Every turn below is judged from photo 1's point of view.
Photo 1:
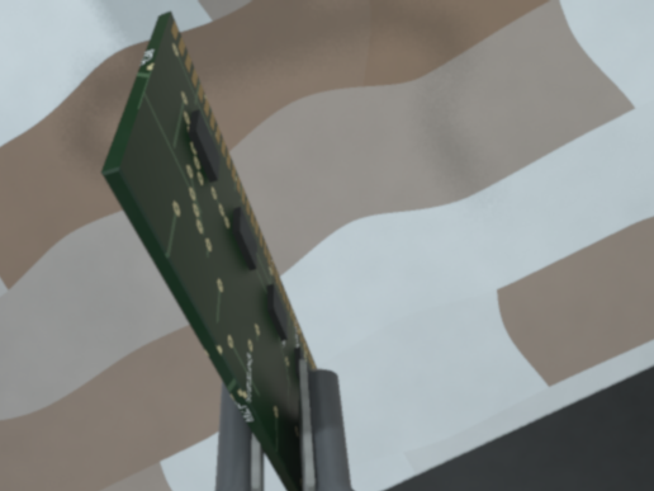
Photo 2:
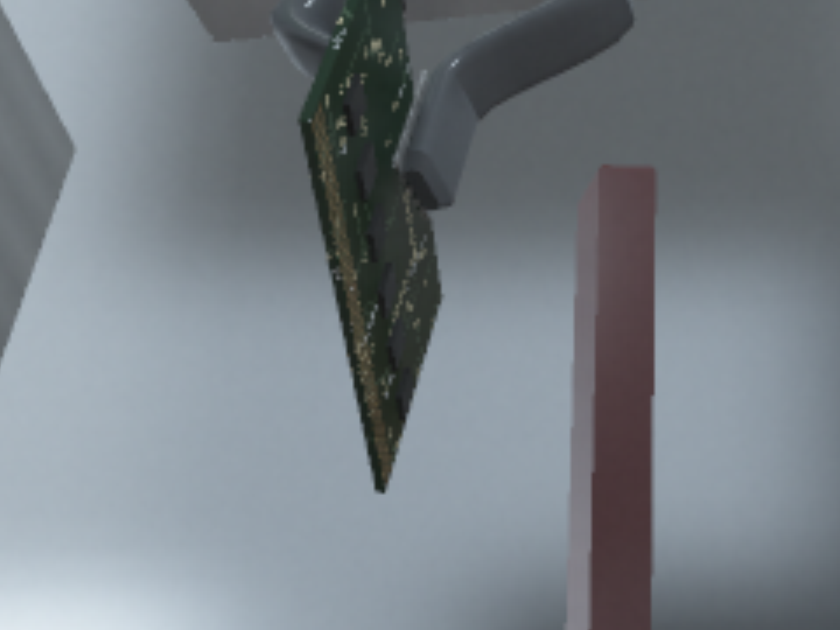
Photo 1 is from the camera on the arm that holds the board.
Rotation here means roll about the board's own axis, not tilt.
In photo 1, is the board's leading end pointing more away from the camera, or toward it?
away

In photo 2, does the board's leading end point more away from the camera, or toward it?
toward

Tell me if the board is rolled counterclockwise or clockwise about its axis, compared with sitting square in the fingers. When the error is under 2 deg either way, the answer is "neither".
counterclockwise

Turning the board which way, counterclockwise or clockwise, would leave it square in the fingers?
clockwise
